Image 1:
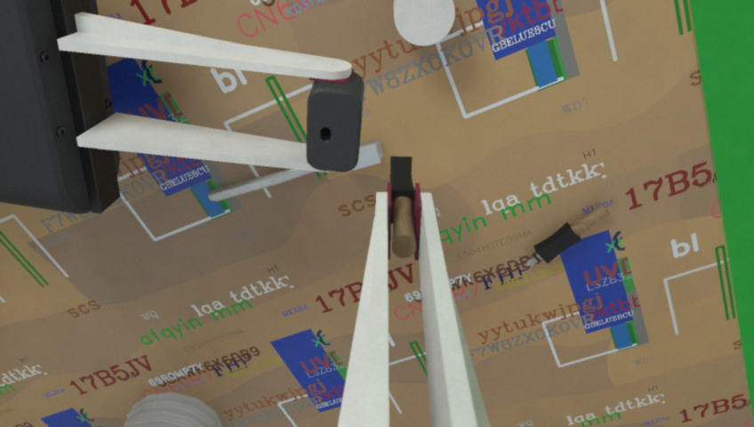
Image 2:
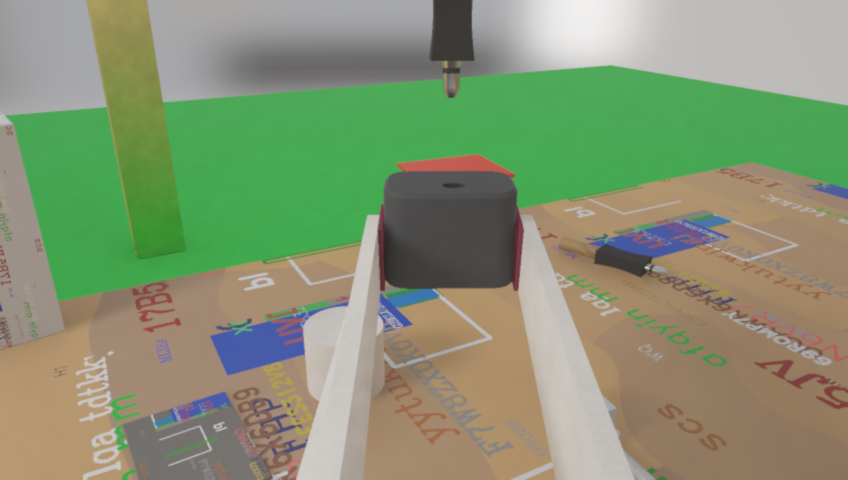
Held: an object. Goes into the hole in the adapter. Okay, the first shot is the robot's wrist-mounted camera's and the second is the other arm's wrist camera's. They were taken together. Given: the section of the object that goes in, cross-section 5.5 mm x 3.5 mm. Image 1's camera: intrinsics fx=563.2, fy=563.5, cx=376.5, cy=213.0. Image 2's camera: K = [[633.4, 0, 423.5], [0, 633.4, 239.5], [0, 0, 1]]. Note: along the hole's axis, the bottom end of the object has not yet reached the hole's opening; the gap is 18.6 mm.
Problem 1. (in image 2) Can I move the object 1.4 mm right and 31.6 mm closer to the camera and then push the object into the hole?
No. Twist the object 4° clockwise, as seen from its rear end. Then make that move, and slide it straight in.
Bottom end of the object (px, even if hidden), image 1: (400, 159)
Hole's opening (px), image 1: (325, 134)
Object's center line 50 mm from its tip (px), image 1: (403, 224)
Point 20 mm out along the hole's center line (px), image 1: (320, 153)
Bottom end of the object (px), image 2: (450, 97)
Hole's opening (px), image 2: (454, 185)
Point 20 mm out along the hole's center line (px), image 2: (455, 113)
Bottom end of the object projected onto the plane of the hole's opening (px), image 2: (450, 155)
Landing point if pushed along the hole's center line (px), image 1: (399, 141)
